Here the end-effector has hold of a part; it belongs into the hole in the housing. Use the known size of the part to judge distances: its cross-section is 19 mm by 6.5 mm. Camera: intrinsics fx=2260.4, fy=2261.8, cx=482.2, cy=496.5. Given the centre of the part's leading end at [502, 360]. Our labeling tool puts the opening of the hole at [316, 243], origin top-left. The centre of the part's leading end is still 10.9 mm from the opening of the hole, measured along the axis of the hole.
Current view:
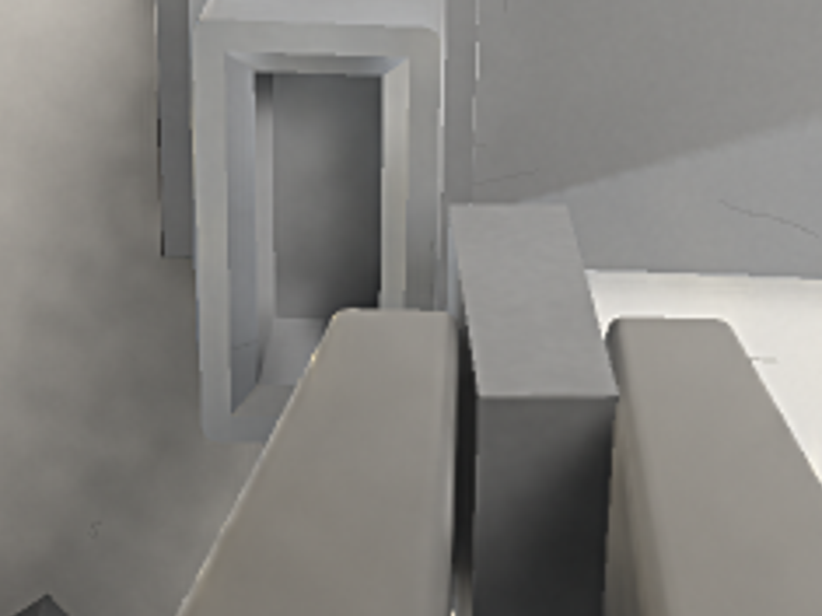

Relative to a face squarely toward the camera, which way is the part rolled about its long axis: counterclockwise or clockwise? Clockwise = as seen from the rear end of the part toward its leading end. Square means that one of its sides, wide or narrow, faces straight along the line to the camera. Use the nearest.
Clockwise

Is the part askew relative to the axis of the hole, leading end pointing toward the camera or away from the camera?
Toward

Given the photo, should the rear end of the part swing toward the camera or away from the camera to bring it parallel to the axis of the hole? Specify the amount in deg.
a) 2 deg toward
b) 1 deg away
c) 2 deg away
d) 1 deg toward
a

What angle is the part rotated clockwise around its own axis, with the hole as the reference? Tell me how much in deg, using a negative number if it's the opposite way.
0

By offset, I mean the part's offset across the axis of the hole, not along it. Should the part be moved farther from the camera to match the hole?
No

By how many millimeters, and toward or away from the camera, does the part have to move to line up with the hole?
1.8 mm toward the camera.

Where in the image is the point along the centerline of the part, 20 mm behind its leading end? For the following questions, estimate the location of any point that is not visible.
[533, 535]

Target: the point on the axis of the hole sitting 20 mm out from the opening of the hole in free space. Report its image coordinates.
[288, 372]

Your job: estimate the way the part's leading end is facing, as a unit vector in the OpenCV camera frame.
[-0.07, -0.48, 0.87]

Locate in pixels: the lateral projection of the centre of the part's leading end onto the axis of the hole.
[302, 309]

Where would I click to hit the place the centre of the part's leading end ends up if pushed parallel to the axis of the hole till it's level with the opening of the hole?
[502, 291]

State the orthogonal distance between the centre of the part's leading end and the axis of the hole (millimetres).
11.7 mm
